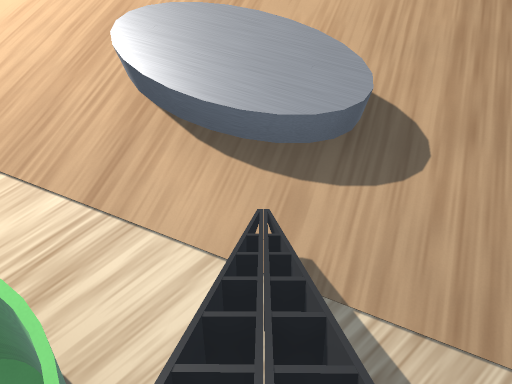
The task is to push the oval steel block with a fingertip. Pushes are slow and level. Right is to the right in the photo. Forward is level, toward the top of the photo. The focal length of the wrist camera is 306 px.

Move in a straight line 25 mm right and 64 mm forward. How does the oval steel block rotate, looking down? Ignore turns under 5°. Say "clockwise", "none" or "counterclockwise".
counterclockwise

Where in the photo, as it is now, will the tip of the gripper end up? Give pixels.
(309, 102)

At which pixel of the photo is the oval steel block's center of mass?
(235, 68)

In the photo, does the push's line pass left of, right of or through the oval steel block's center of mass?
Right of it

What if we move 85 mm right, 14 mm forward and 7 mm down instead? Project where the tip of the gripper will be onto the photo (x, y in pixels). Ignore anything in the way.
(438, 189)
